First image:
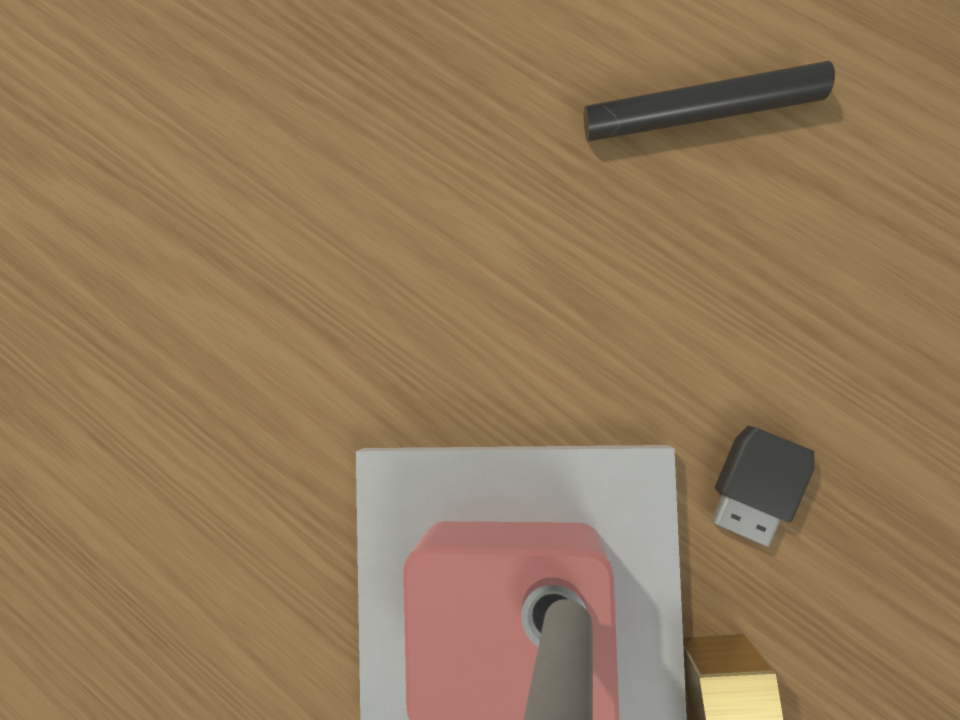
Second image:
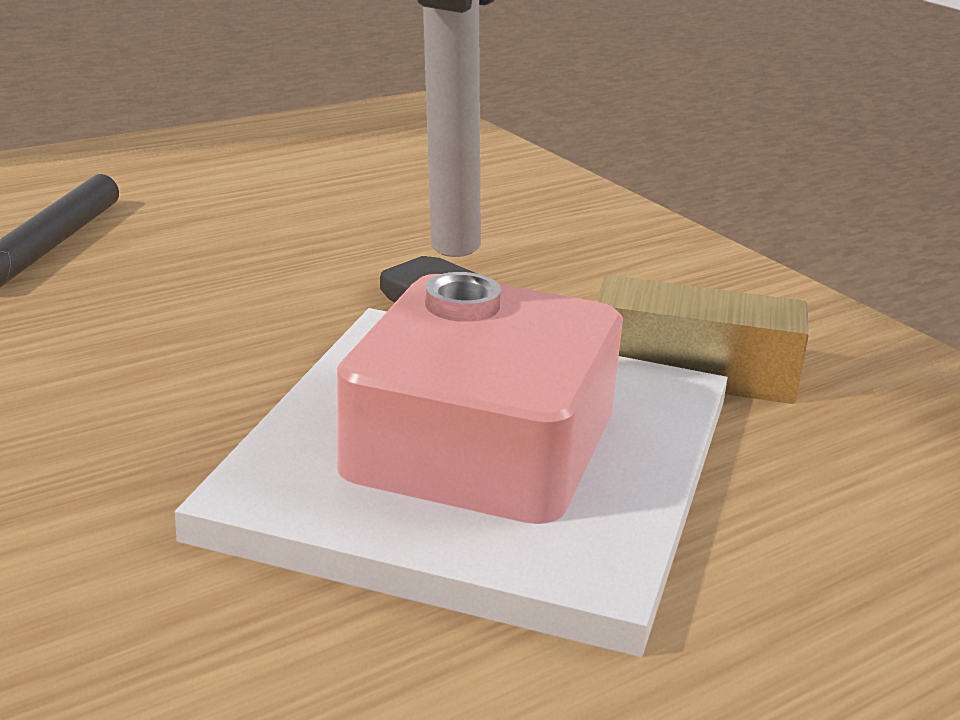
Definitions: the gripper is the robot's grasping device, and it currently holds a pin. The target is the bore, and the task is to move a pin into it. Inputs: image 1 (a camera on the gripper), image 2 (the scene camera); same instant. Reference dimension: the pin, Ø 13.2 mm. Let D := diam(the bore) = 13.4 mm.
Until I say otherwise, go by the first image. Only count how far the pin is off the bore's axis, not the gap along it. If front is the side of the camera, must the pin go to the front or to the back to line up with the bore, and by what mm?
To the back, 3.6 mm.
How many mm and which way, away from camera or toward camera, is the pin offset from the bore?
3.6 mm toward the camera.
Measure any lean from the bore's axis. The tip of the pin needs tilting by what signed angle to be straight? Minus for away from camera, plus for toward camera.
+2°
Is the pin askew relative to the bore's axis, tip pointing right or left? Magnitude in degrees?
6 deg right
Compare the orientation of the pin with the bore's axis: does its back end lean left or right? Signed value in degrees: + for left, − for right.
6
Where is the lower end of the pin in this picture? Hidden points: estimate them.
[568, 622]
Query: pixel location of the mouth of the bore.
[554, 618]
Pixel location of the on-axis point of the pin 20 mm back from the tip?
[564, 662]
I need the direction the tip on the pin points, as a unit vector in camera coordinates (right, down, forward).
[0.23, 0.07, 0.97]
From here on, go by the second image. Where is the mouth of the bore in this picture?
[463, 287]
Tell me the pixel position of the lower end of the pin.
[456, 246]
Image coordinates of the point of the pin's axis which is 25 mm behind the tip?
[454, 159]
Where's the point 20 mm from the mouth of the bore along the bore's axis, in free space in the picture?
[467, 216]
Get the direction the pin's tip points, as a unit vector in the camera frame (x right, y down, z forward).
[0.01, 0.84, 0.54]
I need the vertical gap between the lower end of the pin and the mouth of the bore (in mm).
9.5
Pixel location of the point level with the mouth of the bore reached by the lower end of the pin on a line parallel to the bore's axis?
[454, 279]
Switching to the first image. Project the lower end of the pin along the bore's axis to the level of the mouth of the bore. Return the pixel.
[566, 606]
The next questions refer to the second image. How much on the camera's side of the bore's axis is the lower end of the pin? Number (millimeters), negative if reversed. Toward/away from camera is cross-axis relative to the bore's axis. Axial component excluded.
-4.6
